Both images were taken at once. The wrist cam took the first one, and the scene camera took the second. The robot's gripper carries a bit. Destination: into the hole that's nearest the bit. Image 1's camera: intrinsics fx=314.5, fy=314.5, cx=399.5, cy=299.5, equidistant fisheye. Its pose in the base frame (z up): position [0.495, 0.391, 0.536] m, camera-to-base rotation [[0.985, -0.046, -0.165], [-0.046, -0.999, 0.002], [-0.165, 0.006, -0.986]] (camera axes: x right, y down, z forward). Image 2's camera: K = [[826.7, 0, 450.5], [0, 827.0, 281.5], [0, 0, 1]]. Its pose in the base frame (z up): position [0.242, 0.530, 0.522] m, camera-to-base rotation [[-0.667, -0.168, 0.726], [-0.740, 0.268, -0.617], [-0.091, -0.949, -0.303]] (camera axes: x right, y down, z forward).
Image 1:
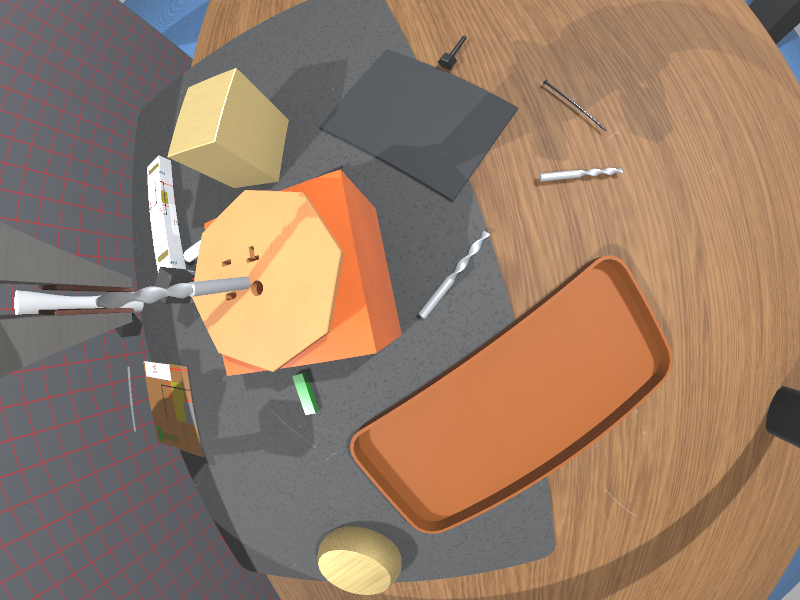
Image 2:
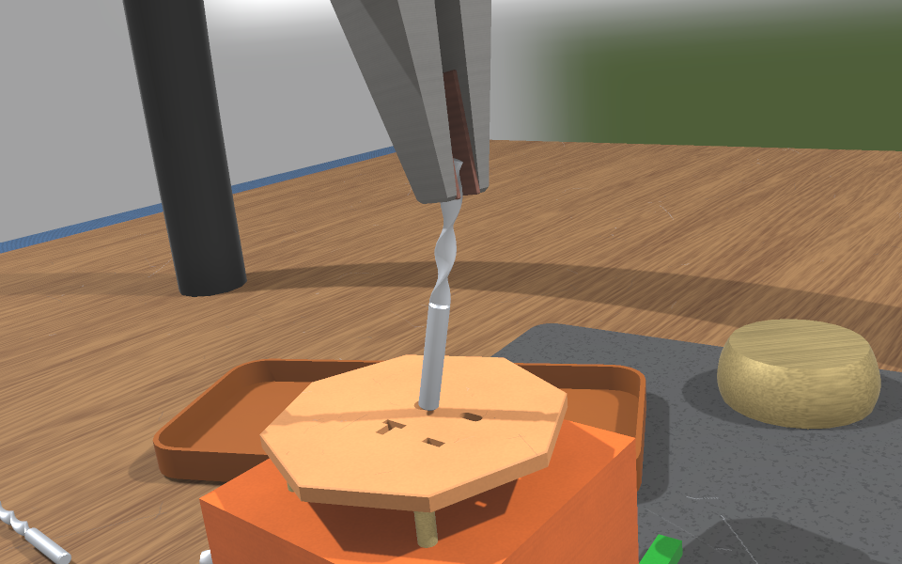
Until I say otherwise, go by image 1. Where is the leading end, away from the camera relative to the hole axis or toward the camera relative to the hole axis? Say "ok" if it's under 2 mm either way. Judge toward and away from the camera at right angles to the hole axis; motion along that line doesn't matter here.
Away

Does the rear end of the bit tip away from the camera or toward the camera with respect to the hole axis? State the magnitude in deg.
9° away

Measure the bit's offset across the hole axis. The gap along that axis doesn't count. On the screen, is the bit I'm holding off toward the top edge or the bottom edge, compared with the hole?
top

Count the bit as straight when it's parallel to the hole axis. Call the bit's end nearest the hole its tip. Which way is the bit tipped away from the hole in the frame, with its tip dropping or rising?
rising

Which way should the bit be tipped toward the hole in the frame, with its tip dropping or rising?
dropping
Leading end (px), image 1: [247, 282]
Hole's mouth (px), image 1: [256, 288]
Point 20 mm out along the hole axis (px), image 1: [228, 286]
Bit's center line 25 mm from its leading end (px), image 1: [202, 288]
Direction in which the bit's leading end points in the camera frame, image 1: [0.33, -0.12, 0.94]
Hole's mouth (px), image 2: [426, 404]
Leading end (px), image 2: [428, 406]
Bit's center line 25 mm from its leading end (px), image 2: [437, 324]
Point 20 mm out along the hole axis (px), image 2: [418, 339]
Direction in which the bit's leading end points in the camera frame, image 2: [-0.11, 0.93, 0.36]
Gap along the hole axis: 0.0017 m
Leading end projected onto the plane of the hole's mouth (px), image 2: [429, 412]
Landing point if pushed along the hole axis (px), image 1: [249, 283]

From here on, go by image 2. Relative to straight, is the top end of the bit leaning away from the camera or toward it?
It leans 4 degrees toward the camera.

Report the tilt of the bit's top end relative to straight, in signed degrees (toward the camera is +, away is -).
+4°
